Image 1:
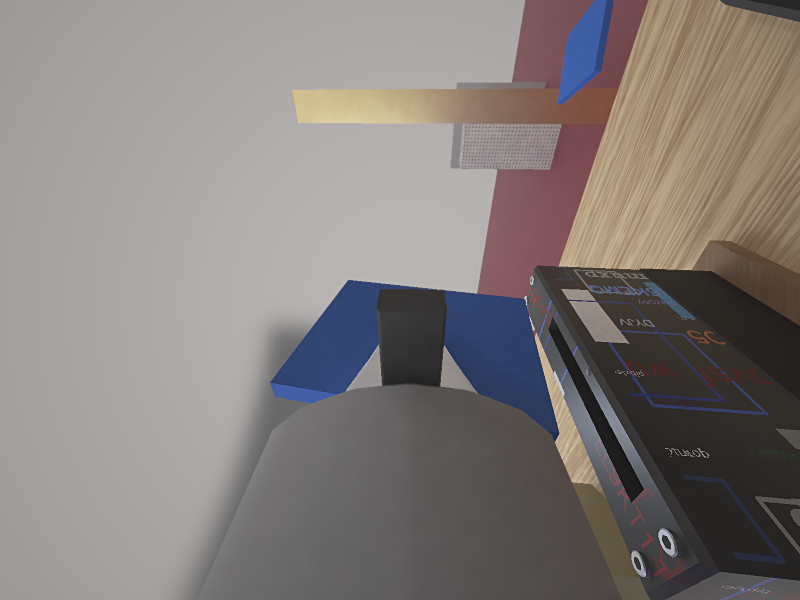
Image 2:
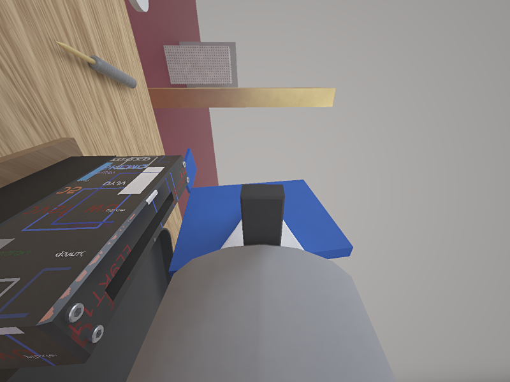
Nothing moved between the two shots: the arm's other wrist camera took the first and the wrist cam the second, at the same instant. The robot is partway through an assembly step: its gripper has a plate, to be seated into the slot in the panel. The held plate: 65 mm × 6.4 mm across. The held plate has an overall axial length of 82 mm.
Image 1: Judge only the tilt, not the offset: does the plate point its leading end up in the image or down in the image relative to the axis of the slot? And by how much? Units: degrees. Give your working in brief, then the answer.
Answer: Leading end at (535, 354)
50 mm back along its center line: (396, 336)
If it were straight, that would be at (394, 346)
The difference has a component of 10.7 px up in the image
At about 2.71 px/mm, that's 10.7 / 2.71 = 3.9 mm
Its tail end leans asin(3.9 / 50) = 4° that way, so its leading end points down in the image
Final answer: Down, 4°

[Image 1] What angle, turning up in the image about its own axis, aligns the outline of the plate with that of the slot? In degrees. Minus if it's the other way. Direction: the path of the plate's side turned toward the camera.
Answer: -1

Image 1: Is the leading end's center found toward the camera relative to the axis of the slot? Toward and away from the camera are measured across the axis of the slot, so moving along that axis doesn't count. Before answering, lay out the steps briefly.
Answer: Image 1: leading end at (535, 354), slot at (581, 385)
Image 2: leading end at (184, 223), slot at (150, 230)
Let g be the gap along the axis, d the offset away from image 1's camera, and s the offset downward in image 1
s ≈ -9.1 mm
In image 1 it looks 13.4 mm out along the axis: 0.9 g + 0.44 d + 0.02 s = 13.4
In image 2 it looks -3.6 mm across the axis (down is positive): -1.0 d - 0.03 s = -3.6
Solving: g = 13.2 mm, d = 3.9 mm
Final answer: No

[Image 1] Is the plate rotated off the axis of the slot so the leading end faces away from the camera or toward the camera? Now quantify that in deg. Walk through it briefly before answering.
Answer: If it were straight, the plate would be seen about 70° from end-on
It's seen about 75° from end-on
Its tail end leans 75 - 70 = 5° away from the camera, so its leading end points toward the camera
Final answer: Toward, 5°

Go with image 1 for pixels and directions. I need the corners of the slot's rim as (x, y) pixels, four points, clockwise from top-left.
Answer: (552, 316), (644, 489), (631, 502), (548, 329)

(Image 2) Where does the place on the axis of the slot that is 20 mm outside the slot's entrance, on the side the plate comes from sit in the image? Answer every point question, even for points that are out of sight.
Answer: (190, 229)

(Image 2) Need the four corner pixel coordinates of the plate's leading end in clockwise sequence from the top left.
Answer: (191, 187), (193, 195), (172, 280), (168, 271)

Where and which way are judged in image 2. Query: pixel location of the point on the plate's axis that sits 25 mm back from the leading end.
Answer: (229, 218)

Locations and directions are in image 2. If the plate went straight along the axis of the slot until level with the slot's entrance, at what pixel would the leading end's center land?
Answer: (159, 223)

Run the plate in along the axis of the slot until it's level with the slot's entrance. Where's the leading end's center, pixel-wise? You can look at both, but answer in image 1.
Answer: (574, 357)
